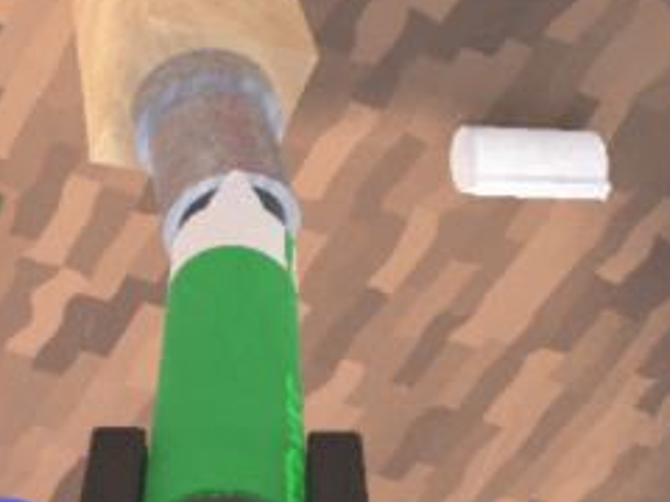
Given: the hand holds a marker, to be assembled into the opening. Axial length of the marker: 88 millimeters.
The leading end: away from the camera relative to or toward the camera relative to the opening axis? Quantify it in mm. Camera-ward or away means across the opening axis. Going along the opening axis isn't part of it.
toward, 12 mm
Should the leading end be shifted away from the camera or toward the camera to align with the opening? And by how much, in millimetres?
away, 12 mm
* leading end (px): (236,174)
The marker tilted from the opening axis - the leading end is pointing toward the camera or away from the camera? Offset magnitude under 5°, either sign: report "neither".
away
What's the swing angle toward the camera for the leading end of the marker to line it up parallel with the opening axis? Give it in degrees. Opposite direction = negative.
14
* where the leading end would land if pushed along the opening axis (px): (235,167)
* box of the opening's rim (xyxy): [178, 184, 285, 268]
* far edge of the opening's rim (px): (242,266)
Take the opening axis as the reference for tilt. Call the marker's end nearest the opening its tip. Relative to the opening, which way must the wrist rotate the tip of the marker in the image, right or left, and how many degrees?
Left, 8 degrees
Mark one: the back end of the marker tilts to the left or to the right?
left
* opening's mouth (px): (232,227)
